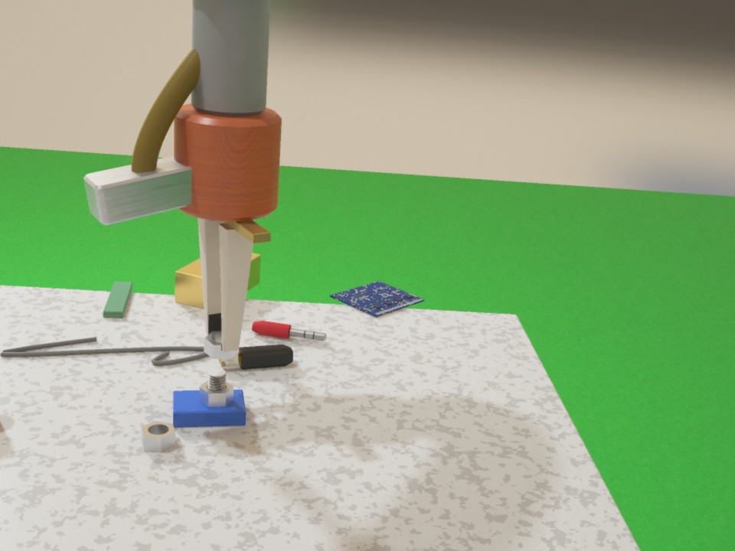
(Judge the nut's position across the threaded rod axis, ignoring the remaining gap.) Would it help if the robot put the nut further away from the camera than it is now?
Yes
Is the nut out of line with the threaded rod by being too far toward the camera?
Yes
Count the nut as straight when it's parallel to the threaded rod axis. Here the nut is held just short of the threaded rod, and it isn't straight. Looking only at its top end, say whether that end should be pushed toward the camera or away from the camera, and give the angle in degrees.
Away from the camera, 3°
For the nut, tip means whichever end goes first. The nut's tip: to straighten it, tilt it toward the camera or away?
Toward, by 3°.
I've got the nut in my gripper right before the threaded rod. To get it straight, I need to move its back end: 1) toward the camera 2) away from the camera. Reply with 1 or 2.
2
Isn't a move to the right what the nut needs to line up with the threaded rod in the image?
No
